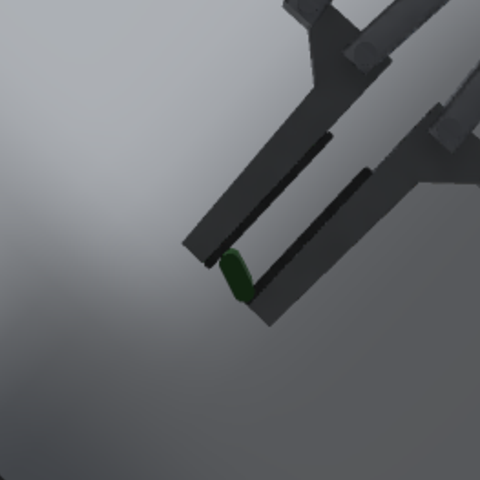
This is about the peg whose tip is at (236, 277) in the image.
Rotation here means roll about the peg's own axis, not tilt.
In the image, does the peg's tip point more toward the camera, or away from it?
Toward
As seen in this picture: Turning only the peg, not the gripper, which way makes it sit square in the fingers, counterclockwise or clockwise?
Counterclockwise
